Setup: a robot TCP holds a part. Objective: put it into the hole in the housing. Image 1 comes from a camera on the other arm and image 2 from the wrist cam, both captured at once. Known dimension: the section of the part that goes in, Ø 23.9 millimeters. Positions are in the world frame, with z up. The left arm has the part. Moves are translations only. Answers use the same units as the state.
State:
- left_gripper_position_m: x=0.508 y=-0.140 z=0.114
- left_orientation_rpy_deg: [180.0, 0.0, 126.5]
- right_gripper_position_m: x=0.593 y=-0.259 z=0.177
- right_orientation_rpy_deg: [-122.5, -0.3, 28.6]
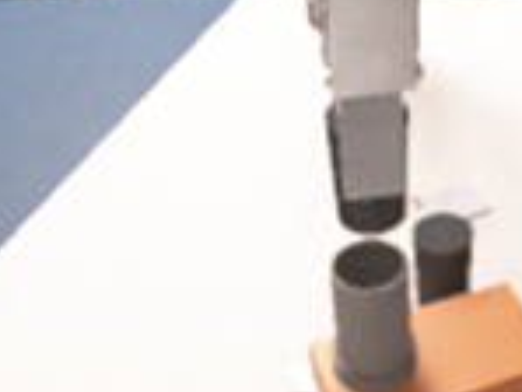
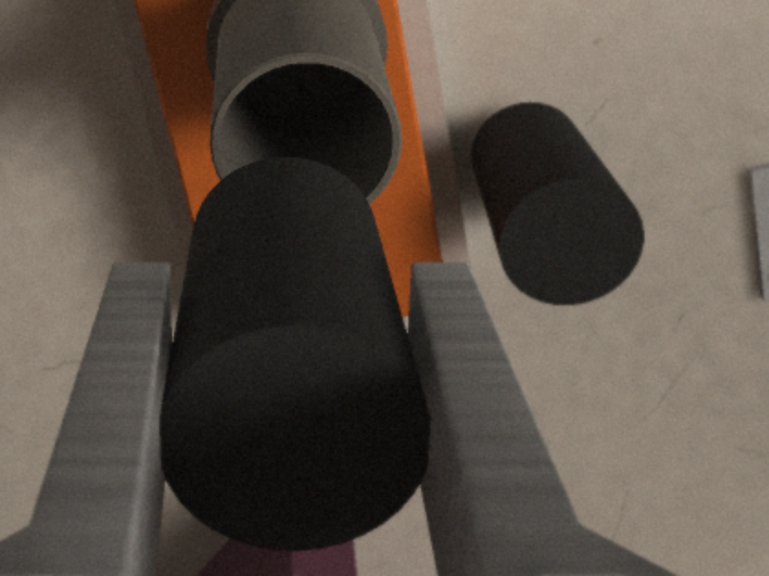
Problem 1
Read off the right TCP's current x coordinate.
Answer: 0.593 m
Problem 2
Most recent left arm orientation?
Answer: [180.0, 0.0, 126.5]
